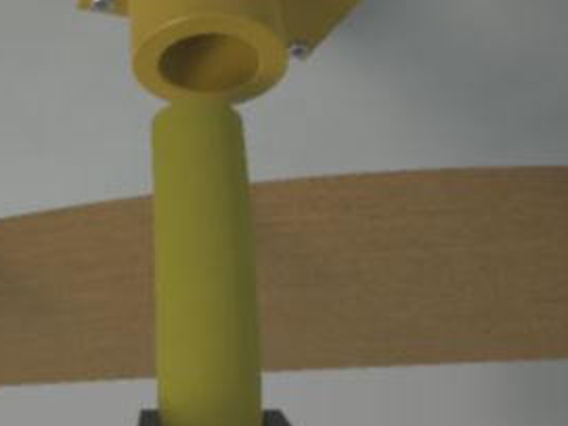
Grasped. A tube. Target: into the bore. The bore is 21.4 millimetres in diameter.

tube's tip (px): (196, 125)
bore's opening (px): (210, 66)
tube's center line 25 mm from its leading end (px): (204, 236)
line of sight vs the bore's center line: 53 deg
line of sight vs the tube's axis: 58 deg
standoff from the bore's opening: 14.4 mm
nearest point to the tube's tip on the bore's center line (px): (215, 121)
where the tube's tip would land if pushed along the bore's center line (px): (192, 70)
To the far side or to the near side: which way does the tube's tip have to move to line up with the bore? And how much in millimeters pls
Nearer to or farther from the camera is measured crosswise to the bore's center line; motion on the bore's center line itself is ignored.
1.0 mm to the near side
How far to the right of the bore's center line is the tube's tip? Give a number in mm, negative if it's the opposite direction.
-3.9
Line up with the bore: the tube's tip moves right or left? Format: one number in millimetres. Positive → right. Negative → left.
3.9
